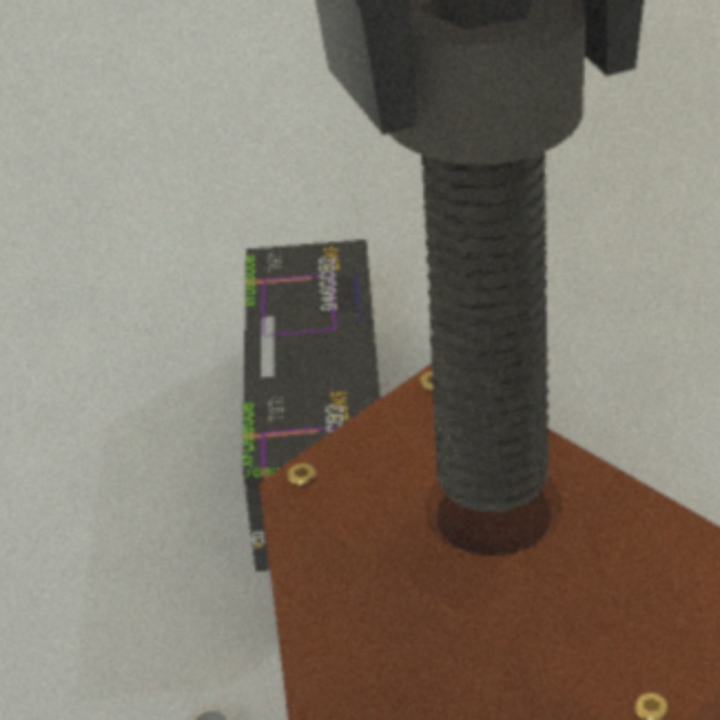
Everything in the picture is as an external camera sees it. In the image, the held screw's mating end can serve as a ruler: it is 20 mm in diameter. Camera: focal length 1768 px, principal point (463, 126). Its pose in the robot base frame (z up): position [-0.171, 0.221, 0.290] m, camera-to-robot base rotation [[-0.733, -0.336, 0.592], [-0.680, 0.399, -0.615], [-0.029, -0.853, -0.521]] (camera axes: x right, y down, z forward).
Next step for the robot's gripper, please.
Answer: It's lined up and straight, so guide it straight in.
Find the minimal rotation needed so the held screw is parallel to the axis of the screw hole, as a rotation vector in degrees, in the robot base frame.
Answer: [0, 0, 0]
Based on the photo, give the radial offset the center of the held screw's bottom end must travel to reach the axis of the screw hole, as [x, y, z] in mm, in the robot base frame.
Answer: [0.0, -0.1, 0.0]
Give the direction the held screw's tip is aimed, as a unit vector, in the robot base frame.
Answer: [0.00, 0.00, -1.00]
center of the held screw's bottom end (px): (492, 475)
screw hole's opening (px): (493, 506)
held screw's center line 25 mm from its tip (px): (489, 363)
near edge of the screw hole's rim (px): (494, 547)
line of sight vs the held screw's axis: 47°
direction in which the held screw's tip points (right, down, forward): [0.03, 0.85, 0.52]
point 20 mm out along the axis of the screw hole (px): (491, 419)
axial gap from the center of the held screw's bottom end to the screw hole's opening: 7 mm
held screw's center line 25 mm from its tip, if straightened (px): (489, 363)
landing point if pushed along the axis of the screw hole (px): (493, 506)
